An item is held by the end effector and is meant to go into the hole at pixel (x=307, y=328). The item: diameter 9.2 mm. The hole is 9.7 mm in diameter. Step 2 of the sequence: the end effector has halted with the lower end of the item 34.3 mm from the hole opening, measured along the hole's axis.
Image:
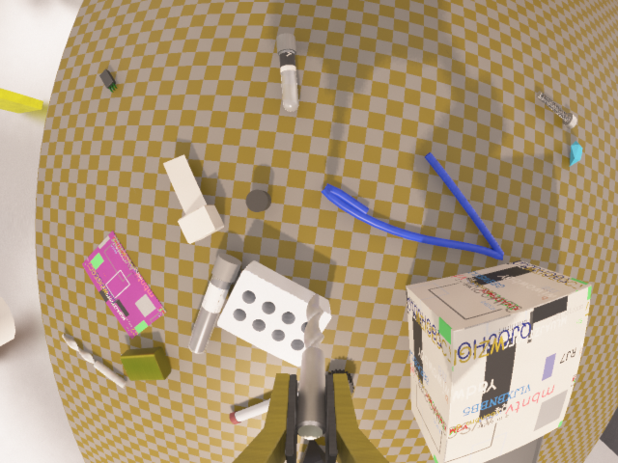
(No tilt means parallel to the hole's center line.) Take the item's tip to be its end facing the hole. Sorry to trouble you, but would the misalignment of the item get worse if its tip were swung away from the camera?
No

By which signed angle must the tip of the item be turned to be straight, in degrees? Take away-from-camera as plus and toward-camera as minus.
+8°

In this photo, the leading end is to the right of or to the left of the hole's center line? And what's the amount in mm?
Right, 5 mm

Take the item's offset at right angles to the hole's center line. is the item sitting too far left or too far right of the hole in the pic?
too far right

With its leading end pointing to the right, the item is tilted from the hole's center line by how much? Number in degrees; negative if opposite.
+1

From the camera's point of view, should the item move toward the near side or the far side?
Toward the far side.

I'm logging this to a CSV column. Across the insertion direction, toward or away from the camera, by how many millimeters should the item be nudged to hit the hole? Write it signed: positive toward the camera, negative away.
-32

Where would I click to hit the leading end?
(315, 301)

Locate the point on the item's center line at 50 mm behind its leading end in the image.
(313, 356)

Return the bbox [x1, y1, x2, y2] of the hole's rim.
[300, 321, 314, 334]

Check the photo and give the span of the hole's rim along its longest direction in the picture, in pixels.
14 px

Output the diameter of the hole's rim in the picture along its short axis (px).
13 px

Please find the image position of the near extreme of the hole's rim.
(307, 321)

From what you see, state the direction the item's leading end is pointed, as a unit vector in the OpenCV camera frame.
[0.02, -0.27, 0.96]

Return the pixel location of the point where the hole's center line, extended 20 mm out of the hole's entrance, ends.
(307, 341)

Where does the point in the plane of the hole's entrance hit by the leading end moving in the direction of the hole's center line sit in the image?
(314, 284)
